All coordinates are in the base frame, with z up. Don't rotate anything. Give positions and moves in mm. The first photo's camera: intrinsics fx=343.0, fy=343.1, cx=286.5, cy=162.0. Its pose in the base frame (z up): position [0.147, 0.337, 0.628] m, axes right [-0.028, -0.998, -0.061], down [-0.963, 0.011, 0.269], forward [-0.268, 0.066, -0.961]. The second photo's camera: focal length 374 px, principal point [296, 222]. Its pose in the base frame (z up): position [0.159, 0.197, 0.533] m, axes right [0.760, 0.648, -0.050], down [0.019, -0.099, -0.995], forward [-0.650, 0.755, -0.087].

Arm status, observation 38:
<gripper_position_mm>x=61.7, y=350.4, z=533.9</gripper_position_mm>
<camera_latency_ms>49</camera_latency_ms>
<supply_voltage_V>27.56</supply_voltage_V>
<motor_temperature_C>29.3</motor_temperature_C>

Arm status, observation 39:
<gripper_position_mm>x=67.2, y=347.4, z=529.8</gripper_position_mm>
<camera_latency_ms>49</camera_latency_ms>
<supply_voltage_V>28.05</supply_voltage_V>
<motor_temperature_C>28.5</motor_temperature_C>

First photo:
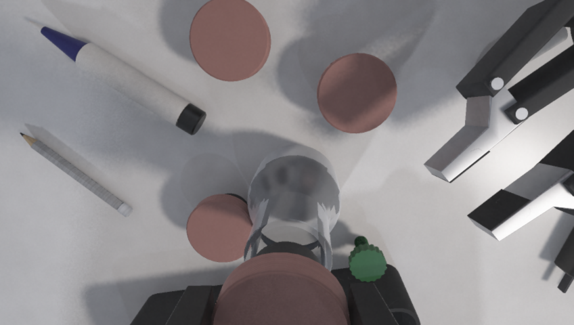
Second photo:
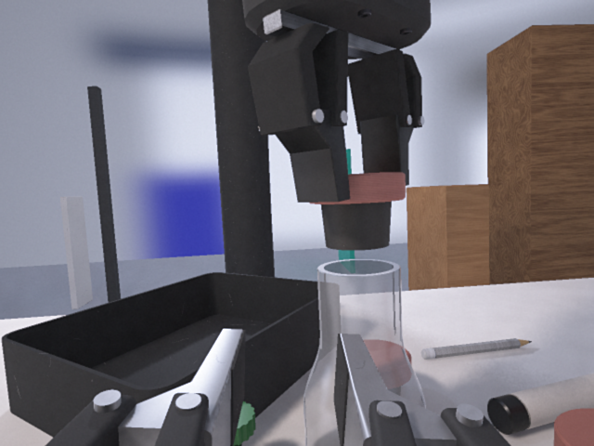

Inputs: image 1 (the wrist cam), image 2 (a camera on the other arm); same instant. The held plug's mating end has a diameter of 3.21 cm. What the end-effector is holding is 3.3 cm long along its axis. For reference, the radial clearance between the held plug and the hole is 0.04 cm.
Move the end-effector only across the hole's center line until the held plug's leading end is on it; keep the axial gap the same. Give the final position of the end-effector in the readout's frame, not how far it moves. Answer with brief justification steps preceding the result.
Now at x=67.2, y=347.4, z=529.8
Move by x=0.1, y=0.0, z=0.0
x: 67.2 + 0.1 = 67.3
y: 347.4 + 0.0 = 347.4
z: 529.8 + 0.0 = 529.8
Answer: x=67.3, y=347.4, z=529.8
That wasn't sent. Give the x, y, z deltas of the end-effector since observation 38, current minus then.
x=5.5, y=-3.0, z=-4.1
